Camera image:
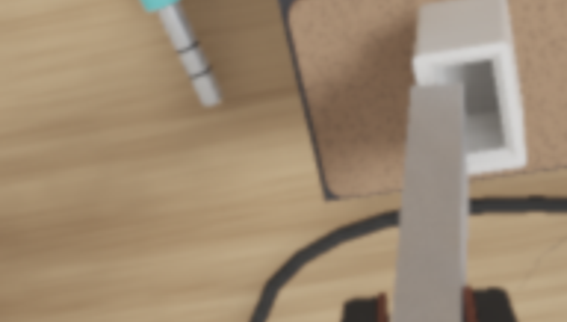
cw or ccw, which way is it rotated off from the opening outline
cw
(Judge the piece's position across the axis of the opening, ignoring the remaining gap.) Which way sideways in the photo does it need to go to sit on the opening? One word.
right
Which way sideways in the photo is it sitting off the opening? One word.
left
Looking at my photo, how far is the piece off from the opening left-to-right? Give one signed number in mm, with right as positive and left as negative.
-5.5 mm
